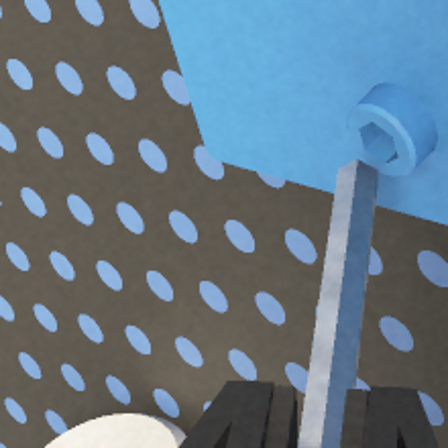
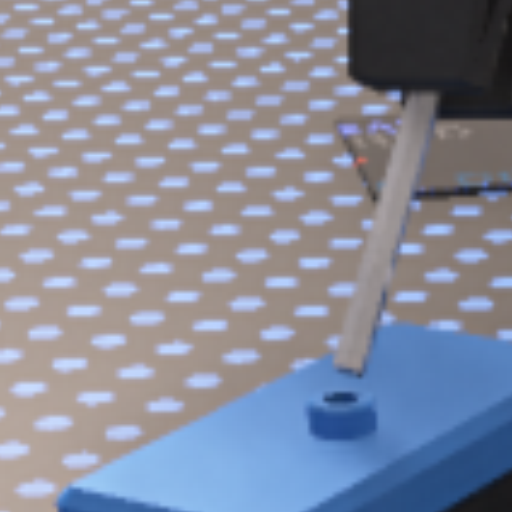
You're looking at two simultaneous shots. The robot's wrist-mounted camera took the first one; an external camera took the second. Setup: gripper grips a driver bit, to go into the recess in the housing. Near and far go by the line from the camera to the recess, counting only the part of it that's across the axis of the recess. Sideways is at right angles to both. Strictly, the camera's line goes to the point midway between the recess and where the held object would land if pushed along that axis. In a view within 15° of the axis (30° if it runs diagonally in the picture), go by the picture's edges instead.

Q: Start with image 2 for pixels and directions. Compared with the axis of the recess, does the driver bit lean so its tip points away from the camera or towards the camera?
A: towards
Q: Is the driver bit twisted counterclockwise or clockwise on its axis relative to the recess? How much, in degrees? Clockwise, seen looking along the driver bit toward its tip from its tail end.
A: 13° clockwise
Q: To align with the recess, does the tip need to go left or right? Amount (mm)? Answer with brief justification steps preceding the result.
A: Tip at (347, 372), recess at (340, 398)
Gap along the axis ≈ 3.4 mm
Pushed straight in, it lands at (349, 400)
Its miss has a component of 8.3 px right
Scale that way ≈ 8.86 px/mm
Offset = 8.3 / 8.86 = 0.9 mm
So: 0.9 mm left
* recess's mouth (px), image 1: (378, 143)
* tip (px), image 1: (358, 176)
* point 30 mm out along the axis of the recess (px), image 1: (147, 369)
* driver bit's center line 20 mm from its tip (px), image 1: (338, 329)
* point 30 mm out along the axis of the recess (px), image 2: (328, 144)
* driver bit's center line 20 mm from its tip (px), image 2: (394, 206)
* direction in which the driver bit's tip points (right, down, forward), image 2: [-0.26, 0.95, -0.16]
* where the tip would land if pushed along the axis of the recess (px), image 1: (380, 154)
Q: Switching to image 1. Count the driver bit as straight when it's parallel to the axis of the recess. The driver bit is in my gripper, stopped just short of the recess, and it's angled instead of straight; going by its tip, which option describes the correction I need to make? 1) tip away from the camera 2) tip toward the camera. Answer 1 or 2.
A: 2
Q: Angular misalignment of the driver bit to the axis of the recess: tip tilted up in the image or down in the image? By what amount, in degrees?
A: 21° up
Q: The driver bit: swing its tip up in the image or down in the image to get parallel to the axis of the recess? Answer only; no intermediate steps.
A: down
